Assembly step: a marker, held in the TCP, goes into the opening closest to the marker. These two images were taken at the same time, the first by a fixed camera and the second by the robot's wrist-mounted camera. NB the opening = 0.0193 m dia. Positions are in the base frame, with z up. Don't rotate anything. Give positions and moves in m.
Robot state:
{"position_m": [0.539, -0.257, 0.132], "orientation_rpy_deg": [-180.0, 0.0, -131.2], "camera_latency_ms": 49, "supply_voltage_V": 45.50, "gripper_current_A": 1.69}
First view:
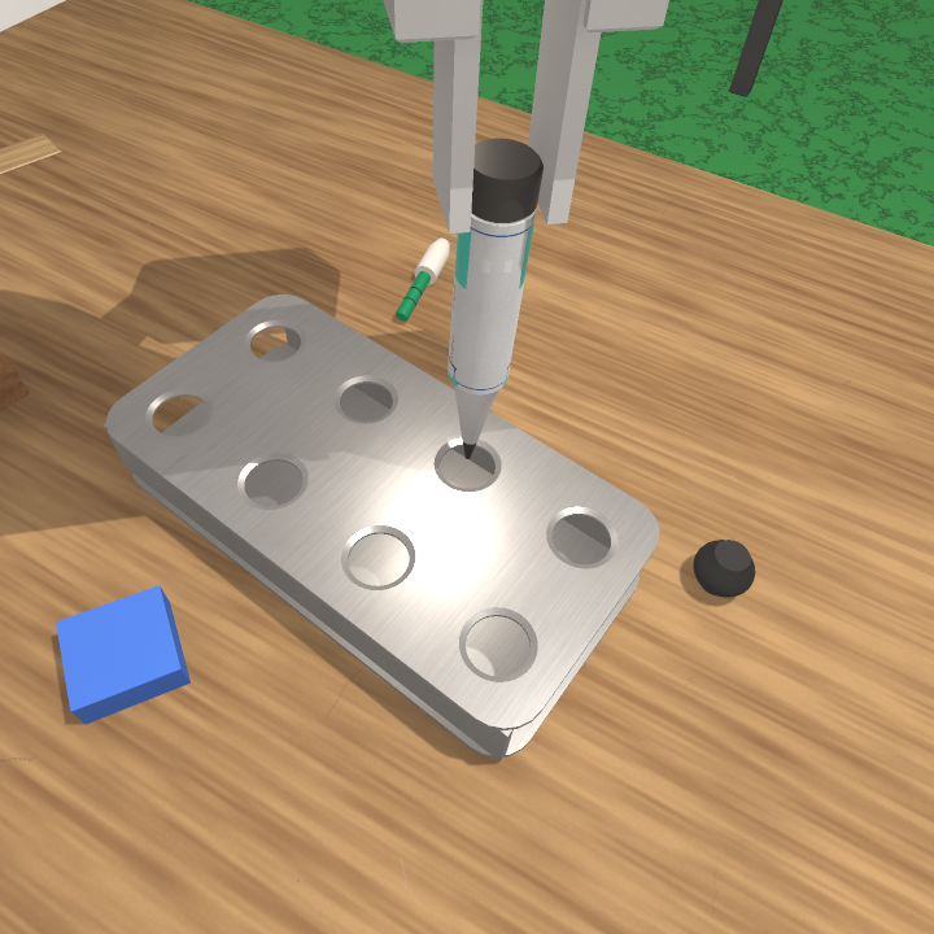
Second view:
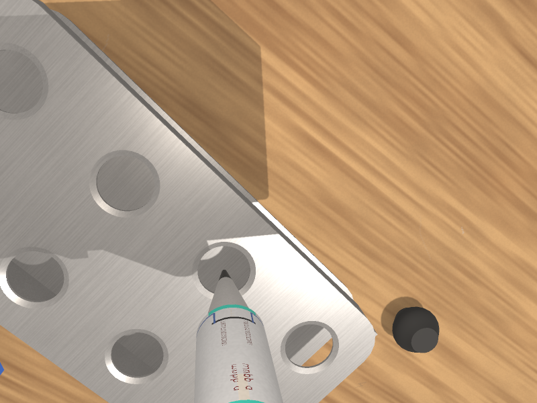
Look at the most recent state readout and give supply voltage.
45.50 V

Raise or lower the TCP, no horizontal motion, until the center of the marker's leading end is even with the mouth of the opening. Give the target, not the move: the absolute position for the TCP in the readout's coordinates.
[0.539, -0.257, 0.130]
